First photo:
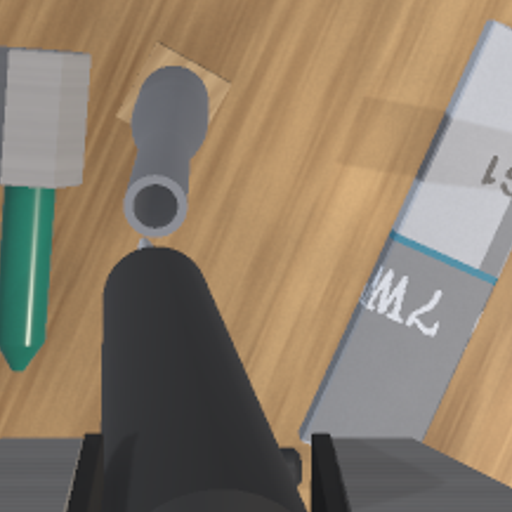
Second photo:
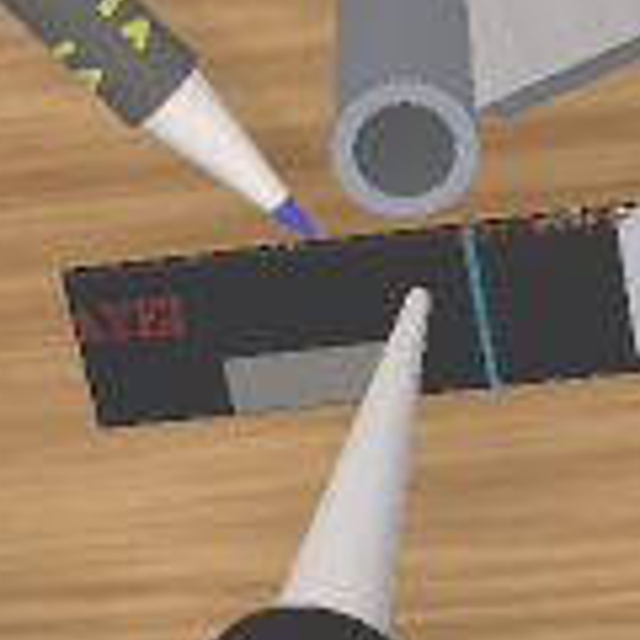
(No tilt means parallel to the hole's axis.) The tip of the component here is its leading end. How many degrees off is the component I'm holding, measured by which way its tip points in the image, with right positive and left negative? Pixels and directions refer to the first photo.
-4°
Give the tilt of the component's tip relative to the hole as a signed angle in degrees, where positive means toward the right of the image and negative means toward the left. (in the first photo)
-4°
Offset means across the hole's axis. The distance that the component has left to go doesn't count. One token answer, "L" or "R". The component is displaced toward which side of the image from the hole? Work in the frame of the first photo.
L
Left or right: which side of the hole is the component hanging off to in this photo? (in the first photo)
left
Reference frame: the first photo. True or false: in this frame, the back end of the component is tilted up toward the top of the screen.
True
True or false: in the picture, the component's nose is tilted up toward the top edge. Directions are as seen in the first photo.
False
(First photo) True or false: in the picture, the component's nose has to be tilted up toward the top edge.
True
